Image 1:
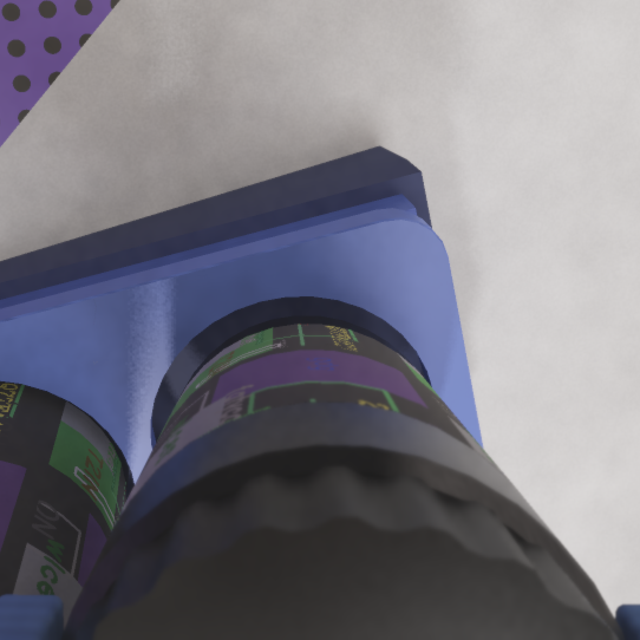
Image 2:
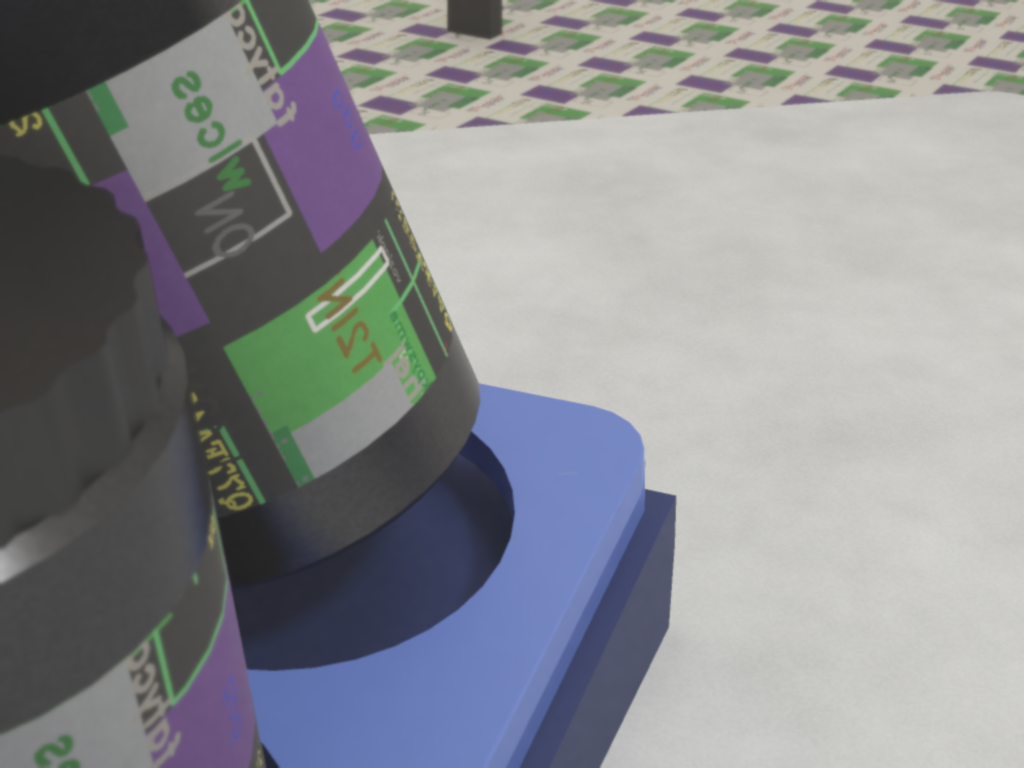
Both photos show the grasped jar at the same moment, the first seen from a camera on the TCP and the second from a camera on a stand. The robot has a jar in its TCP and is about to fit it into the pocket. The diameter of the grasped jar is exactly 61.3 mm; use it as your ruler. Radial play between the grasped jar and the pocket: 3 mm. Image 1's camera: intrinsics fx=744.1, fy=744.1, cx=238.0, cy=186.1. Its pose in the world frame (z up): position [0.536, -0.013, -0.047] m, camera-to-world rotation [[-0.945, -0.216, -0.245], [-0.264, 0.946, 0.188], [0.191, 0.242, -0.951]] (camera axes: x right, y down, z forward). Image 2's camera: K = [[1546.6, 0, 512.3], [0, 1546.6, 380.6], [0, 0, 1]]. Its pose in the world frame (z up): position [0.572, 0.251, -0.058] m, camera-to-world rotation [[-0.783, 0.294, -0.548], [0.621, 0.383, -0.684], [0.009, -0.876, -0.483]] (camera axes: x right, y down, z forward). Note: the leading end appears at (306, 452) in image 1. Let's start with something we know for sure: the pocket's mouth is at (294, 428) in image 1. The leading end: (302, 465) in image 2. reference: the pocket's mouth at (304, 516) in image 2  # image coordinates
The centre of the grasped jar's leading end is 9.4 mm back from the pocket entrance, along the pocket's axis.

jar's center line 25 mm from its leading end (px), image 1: (311, 496)
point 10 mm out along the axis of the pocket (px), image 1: (301, 454)
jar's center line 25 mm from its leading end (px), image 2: (233, 335)
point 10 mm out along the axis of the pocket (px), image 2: (297, 467)
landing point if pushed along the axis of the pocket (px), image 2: (309, 511)
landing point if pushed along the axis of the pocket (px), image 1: (300, 427)
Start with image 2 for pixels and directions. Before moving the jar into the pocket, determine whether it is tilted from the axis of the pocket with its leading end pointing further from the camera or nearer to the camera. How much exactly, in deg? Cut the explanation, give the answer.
8° nearer
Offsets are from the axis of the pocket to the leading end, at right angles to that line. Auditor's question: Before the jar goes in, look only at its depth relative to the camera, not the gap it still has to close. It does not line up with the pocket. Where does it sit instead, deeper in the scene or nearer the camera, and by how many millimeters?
Deeper in the scene, 1.0 mm
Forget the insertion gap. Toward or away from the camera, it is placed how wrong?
Too far away from the camera
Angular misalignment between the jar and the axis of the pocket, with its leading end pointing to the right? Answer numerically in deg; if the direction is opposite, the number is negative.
17
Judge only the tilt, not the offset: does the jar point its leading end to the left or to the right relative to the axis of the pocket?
right
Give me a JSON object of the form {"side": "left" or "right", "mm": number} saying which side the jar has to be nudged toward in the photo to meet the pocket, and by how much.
{"side": "left", "mm": 0.9}
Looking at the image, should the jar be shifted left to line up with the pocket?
Yes
